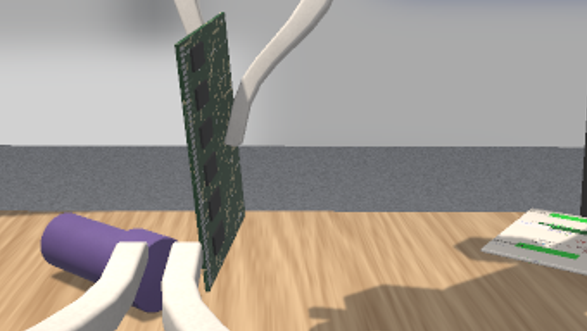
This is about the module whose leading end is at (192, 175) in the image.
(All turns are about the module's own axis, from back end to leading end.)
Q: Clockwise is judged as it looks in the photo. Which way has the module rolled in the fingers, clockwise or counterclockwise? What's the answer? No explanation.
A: Counterclockwise
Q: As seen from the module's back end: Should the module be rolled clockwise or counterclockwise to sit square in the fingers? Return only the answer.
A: Counterclockwise
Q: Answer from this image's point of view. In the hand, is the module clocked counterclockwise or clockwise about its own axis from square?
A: Counterclockwise
